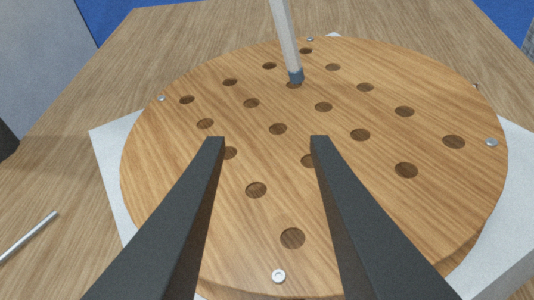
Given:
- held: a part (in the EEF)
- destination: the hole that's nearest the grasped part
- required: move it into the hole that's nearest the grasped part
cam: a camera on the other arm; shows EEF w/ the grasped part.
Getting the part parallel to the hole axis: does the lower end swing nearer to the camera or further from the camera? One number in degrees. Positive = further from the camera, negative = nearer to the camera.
0

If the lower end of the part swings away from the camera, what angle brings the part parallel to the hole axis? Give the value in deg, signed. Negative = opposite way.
0

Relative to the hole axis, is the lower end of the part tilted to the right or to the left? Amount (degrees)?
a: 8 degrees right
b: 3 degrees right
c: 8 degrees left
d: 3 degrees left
a

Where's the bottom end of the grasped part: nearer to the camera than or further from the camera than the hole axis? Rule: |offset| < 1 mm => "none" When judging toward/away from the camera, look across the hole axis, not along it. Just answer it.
Nearer

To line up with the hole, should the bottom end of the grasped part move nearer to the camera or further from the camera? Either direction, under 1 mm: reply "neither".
Further
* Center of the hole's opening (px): (294, 84)
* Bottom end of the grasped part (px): (297, 80)
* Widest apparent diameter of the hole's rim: 16 px
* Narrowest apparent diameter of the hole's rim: 9 px
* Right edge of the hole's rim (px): (302, 83)
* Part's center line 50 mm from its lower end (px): (280, 9)
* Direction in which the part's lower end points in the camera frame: [0.26, 0.70, 0.66]

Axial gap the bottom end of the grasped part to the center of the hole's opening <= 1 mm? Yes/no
No
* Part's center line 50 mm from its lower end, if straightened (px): (292, 7)
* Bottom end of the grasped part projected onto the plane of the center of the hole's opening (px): (298, 87)
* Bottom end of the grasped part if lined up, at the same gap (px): (293, 77)
